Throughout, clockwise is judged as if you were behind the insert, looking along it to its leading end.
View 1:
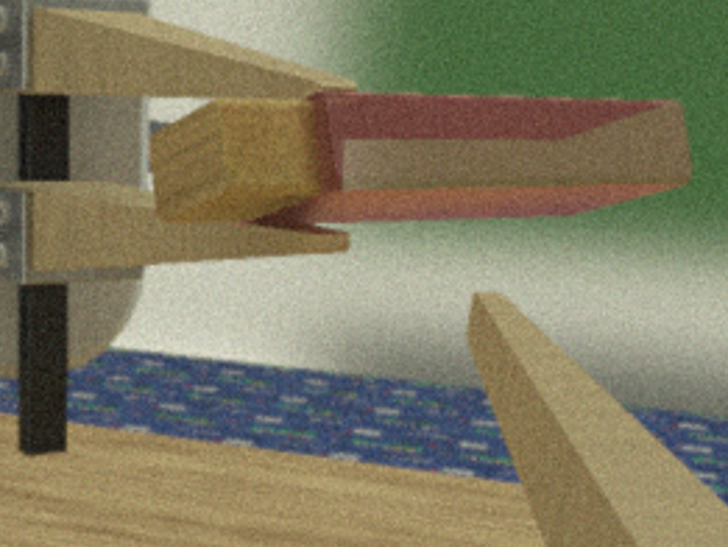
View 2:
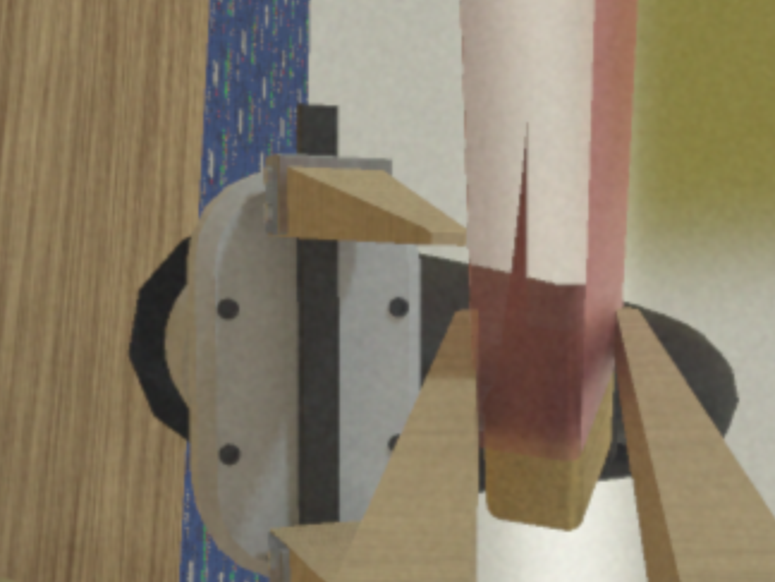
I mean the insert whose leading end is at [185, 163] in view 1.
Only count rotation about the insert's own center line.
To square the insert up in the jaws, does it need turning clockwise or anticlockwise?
anticlockwise
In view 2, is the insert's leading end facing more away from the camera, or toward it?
away
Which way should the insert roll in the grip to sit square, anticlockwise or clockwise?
anticlockwise
